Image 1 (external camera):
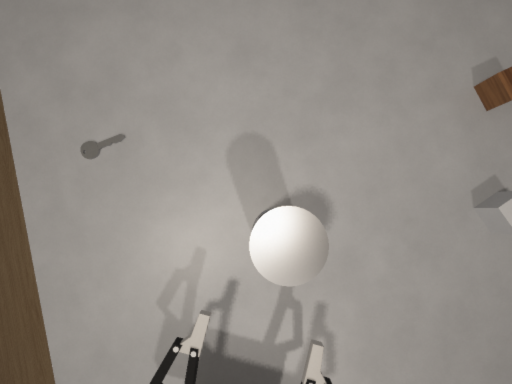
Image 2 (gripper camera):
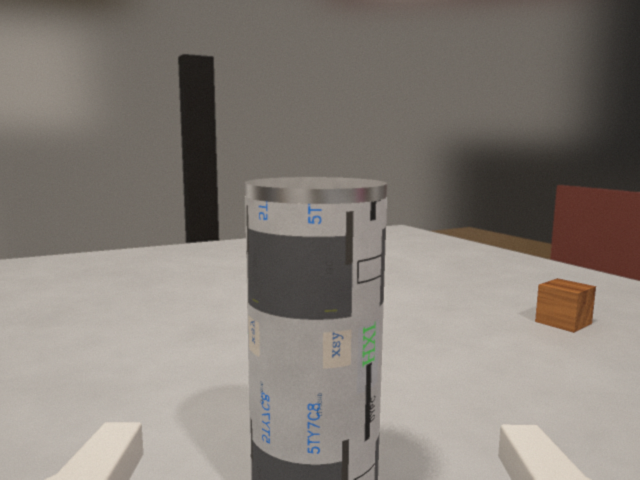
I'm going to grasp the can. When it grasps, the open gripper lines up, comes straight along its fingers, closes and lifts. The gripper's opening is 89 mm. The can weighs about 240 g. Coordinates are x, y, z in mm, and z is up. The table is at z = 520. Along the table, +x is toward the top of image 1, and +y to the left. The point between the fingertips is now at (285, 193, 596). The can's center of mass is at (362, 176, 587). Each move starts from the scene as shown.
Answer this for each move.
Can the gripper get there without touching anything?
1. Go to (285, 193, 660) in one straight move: Yes.
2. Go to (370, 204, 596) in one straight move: No.
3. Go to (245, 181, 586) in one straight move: Yes.
